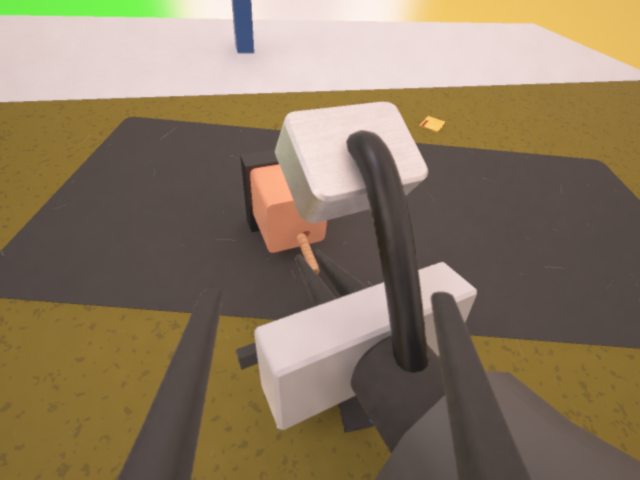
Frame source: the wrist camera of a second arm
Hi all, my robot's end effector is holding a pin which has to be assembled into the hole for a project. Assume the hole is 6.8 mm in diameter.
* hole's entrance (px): [305, 234]
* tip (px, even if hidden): [300, 236]
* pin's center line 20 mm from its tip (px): [308, 254]
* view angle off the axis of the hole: 50°
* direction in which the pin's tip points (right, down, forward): [-0.29, -0.63, 0.72]
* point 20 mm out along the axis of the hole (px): [315, 254]
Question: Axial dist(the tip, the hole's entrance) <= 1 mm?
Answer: no
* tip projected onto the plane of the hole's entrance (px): [299, 232]
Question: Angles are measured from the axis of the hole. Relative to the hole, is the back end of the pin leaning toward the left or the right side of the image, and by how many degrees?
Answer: Toward the left side, 4 degrees
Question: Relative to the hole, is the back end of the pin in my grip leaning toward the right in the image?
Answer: No
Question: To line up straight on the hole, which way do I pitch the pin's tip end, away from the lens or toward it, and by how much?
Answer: Toward the lens, 7°
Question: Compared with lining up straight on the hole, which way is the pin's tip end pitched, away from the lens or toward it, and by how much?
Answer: Away from the lens, 7°
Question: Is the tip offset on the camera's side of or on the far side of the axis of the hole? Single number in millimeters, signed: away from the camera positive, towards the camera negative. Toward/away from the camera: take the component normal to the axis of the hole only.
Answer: -5.5
